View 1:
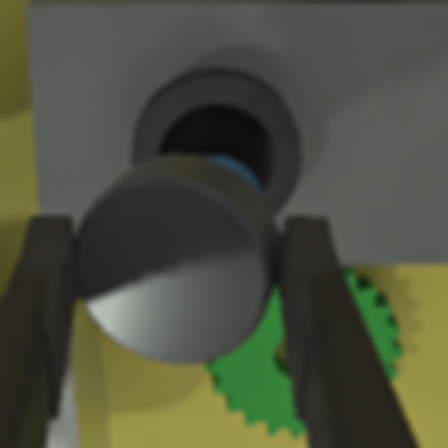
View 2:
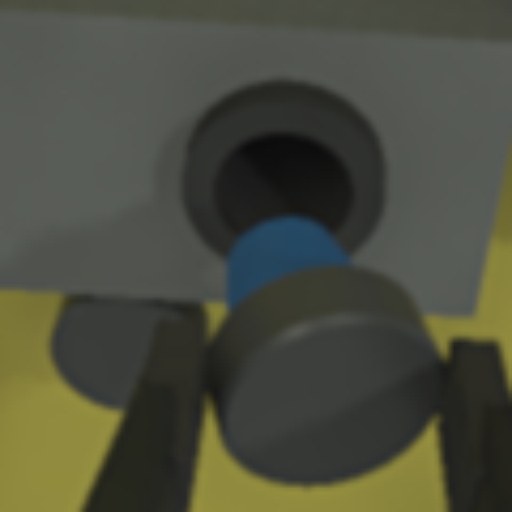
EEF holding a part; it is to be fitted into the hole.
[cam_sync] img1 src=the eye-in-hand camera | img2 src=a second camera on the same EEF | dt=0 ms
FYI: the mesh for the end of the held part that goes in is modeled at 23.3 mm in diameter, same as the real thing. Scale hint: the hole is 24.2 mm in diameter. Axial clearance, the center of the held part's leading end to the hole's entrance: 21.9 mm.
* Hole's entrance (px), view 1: [216, 160]
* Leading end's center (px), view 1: [216, 203]
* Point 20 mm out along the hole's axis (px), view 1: [219, 195]
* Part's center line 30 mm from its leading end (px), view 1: [173, 268]
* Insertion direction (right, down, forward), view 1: [0.02, -0.42, 0.91]
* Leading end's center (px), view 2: [282, 266]
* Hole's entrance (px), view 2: [283, 194]
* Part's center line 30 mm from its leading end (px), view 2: [330, 395]
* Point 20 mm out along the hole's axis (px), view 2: [278, 263]
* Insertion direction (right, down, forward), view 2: [0.03, -0.67, 0.74]
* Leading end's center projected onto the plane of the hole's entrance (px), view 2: [287, 190]
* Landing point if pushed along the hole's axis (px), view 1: [213, 164]
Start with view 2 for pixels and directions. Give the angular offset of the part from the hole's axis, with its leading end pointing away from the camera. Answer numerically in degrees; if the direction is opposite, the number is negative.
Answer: 0
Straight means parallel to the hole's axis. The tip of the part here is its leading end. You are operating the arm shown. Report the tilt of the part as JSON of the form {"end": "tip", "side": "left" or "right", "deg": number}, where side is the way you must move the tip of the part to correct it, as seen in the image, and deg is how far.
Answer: {"end": "tip", "side": "right", "deg": 15}
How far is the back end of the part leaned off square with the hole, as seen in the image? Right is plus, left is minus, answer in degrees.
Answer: 15°
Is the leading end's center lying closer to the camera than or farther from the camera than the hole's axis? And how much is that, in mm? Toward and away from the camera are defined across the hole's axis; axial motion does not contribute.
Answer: Closer, 0.9 mm
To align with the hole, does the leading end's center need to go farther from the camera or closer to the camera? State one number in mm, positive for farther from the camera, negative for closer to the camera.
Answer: +0.9
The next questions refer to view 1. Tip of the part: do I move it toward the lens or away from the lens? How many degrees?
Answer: Toward the lens, 2°
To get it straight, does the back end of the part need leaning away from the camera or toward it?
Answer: Away from the camera
